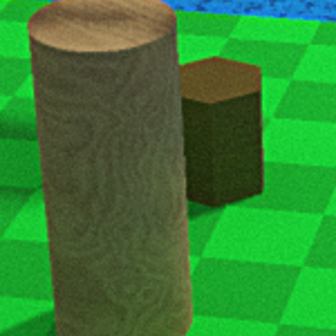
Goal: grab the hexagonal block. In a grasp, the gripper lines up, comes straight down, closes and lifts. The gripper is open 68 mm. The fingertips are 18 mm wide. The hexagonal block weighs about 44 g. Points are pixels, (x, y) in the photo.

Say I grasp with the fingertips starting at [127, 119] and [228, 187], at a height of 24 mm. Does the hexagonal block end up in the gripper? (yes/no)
no
